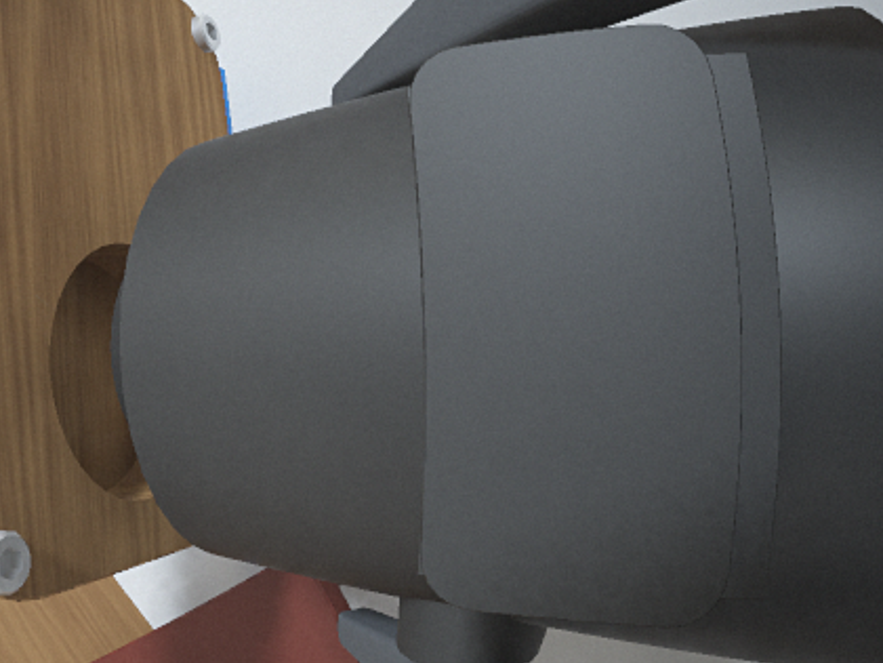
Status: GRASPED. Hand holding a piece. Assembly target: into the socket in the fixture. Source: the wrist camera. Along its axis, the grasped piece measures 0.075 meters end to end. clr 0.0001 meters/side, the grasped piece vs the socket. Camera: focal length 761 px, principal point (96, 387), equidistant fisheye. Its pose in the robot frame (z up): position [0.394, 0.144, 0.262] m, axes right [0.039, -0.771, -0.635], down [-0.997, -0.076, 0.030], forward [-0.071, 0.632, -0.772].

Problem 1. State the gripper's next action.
Tilt the piece's rear end 4 degrees toward the top of the picture, pivoting on its tip. Move the piece 2.1 mm toward the bottom of the picture. Then slide it straight in.
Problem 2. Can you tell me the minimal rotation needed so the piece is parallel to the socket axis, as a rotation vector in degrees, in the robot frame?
[0, 0, 4]
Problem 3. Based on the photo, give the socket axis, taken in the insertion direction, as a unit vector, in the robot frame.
[-0.14, 0.99, 0.00]
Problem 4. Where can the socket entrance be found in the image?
(138, 370)
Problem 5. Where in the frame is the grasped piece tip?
(179, 349)
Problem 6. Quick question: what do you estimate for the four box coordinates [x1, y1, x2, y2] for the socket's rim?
[49, 243, 205, 500]
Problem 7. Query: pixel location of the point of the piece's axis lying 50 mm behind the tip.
(620, 340)
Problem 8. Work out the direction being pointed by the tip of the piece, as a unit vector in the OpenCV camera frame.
[-0.77, 0.00, 0.64]
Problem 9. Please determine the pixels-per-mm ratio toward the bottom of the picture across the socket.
8.0
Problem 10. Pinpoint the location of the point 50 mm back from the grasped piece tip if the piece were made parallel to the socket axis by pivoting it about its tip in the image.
(617, 303)
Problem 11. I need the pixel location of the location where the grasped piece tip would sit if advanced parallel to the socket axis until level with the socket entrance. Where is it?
(137, 354)
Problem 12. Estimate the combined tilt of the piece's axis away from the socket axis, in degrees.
4 degrees
